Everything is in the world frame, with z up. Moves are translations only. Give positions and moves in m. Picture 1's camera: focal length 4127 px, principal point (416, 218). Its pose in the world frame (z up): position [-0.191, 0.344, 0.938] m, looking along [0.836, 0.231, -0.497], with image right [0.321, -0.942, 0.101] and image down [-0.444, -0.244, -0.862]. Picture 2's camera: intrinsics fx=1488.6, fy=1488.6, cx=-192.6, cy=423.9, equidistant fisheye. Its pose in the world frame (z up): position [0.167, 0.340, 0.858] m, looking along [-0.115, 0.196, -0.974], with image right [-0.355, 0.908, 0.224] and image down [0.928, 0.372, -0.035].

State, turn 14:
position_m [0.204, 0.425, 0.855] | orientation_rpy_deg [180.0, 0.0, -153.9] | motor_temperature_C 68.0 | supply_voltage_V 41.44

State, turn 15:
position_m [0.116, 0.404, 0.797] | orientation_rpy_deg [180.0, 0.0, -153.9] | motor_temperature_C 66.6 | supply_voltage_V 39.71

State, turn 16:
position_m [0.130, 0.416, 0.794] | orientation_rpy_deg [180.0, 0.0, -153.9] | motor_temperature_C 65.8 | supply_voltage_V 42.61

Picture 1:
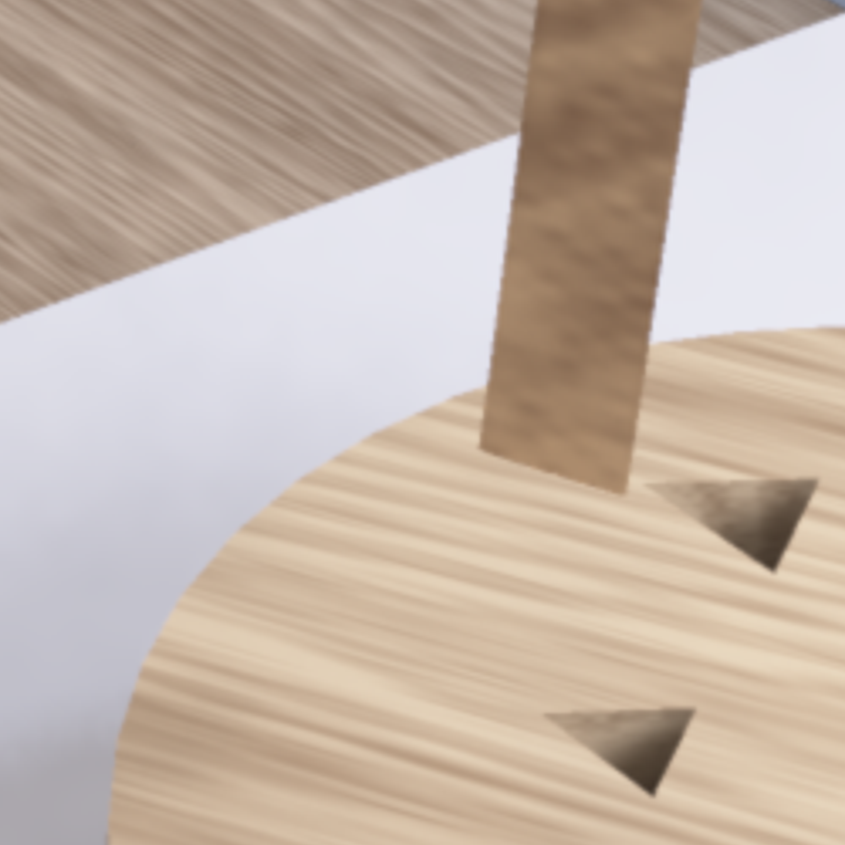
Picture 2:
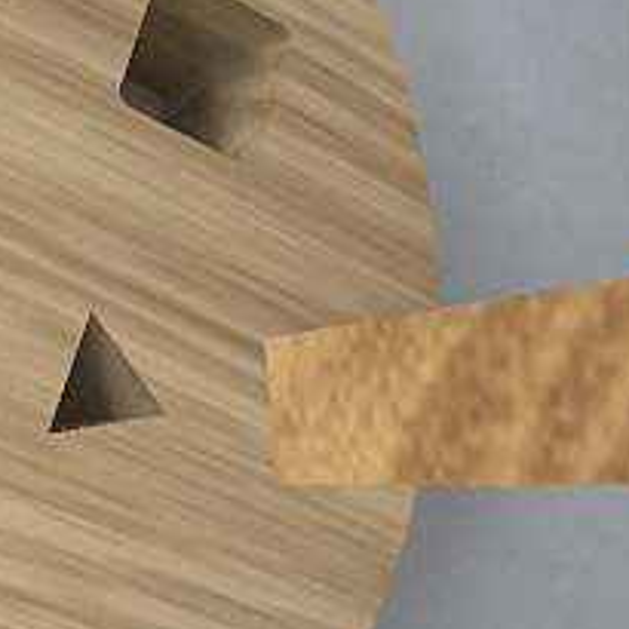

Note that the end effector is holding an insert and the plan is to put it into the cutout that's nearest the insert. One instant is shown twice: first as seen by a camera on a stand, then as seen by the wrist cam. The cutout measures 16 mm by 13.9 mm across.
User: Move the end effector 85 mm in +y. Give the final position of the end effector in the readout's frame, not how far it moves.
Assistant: [0.130, 0.501, 0.794]
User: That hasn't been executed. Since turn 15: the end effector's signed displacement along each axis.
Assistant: [0.014, 0.012, -0.003]
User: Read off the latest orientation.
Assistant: [180.0, 0.0, -153.9]
